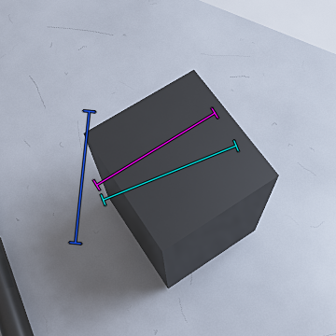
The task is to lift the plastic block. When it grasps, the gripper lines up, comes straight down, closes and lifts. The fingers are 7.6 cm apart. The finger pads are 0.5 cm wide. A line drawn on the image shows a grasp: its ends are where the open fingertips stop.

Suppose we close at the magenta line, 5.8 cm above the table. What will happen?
It's held firmly, and lifts cleanly.
